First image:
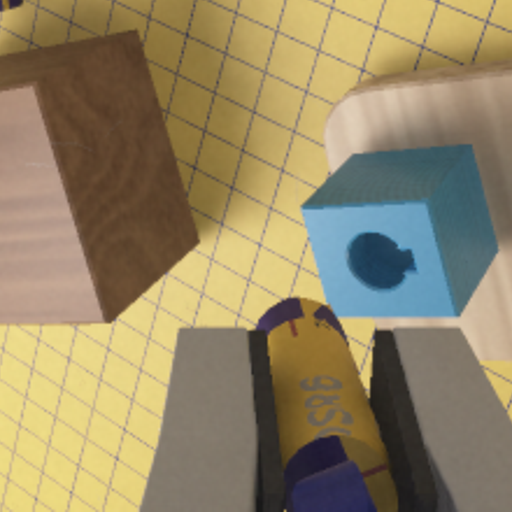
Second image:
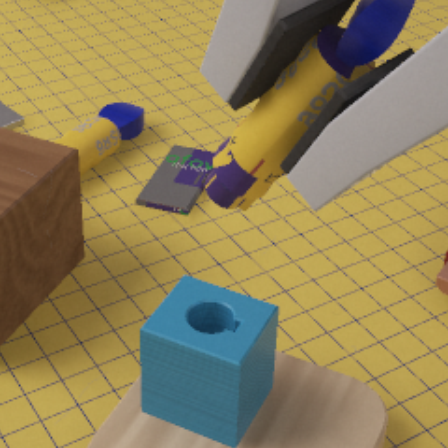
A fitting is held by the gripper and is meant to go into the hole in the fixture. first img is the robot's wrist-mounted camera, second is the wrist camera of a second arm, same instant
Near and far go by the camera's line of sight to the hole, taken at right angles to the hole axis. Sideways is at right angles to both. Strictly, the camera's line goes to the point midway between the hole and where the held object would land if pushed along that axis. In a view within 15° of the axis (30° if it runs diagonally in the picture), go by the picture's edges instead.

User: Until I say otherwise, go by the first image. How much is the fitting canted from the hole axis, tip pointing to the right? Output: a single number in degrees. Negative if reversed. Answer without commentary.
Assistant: -20

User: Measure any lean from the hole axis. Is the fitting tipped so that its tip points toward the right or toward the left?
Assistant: Its tip points toward the left.

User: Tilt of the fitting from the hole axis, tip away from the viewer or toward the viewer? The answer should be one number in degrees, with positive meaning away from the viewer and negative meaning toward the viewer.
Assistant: 25

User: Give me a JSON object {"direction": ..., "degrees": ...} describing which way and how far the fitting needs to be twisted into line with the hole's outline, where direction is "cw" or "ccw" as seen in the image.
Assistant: {"direction": "cw", "degrees": 8}

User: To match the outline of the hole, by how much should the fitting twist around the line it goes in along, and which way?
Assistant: Clockwise, 8°.

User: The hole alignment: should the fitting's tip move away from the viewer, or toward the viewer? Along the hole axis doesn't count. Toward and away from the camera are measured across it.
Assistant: away

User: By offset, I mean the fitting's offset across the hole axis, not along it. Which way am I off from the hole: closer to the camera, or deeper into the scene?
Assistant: Closer to the camera.
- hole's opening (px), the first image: (376, 261)
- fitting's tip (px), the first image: (295, 325)
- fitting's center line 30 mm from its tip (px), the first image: (327, 450)
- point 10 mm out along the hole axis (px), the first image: (351, 293)
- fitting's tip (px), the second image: (223, 191)
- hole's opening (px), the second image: (210, 316)
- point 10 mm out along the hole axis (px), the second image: (212, 275)
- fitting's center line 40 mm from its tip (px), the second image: (353, 44)
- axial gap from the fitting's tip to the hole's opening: 26 mm
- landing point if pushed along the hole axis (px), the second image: (218, 303)
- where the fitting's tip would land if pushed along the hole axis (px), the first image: (368, 237)

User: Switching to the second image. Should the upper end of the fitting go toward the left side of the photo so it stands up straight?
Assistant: Yes

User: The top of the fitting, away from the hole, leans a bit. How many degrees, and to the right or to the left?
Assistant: 29° to the right
